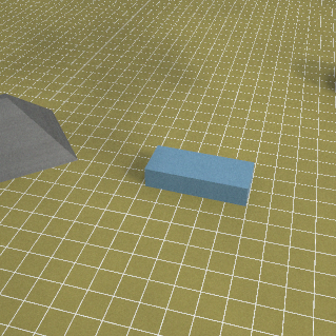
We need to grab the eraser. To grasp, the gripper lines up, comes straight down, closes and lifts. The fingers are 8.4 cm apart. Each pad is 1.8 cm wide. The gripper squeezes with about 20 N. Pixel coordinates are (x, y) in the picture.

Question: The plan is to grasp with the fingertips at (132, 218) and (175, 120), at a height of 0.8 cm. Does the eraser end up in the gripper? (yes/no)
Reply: yes
